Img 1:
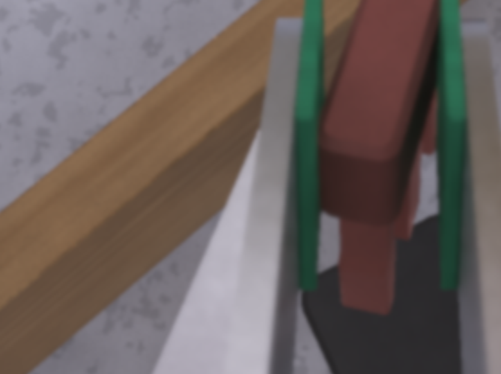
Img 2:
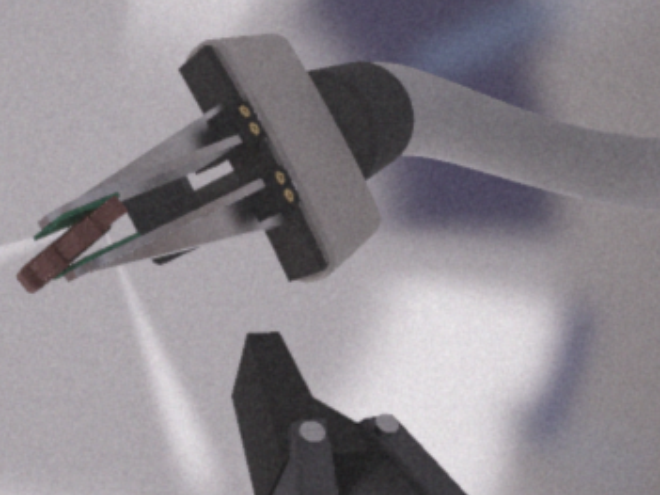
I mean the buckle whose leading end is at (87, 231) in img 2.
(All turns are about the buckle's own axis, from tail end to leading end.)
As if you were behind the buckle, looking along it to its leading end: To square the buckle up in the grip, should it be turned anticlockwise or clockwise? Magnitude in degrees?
14° anticlockwise
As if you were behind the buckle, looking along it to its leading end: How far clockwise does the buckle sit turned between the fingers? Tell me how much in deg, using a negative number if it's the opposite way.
14
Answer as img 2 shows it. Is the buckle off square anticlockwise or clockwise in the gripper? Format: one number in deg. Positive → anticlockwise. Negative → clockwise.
14
